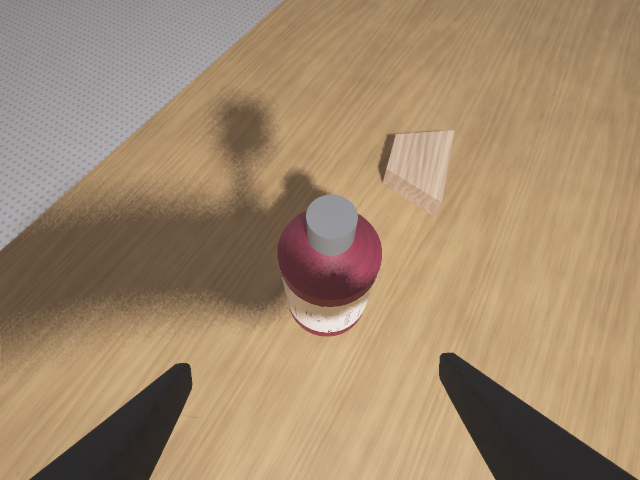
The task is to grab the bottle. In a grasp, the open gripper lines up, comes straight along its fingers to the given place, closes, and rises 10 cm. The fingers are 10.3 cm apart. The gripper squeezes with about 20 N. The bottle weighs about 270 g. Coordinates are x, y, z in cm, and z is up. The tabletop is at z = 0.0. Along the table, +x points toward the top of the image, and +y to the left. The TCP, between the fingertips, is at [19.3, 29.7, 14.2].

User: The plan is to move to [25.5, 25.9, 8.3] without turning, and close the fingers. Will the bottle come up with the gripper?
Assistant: No.

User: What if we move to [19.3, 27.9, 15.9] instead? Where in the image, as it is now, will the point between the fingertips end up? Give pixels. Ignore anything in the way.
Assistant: [363, 363]
